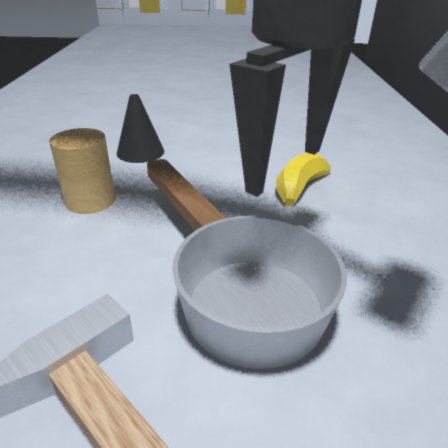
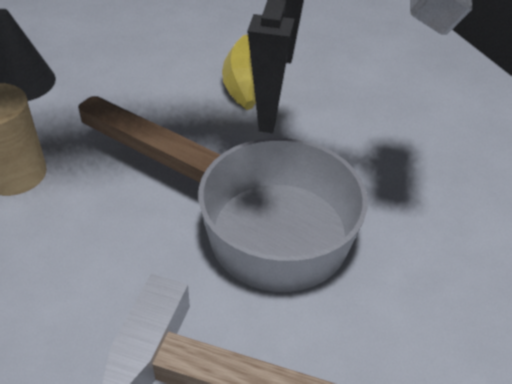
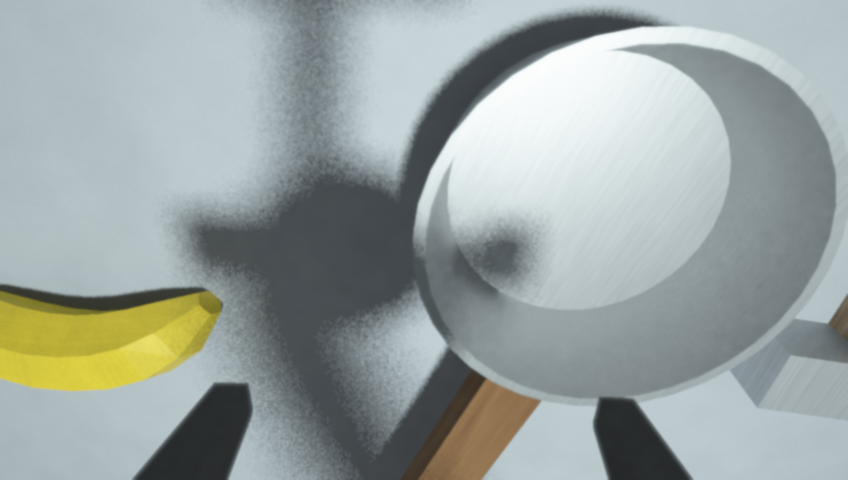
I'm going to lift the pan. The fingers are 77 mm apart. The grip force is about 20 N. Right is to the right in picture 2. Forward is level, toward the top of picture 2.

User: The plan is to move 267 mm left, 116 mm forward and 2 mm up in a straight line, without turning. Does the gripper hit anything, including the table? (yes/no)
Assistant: no
